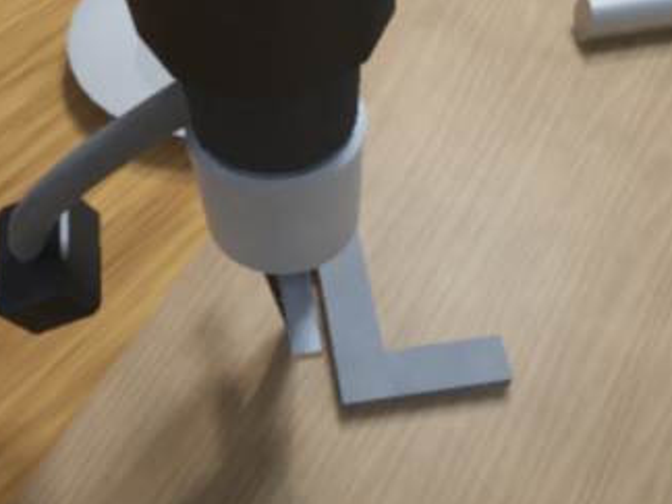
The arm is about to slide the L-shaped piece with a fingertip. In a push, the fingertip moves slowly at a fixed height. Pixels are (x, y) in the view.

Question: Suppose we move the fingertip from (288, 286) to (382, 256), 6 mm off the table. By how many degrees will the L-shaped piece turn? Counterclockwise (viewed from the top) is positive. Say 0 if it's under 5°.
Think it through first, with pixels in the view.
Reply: In the view, it goes mostly right.
The center of mass is at (386, 335).
The push's line passes above the center of mass.
Pushing right, above the center of mass, turns it clockwise.
Answer: -31
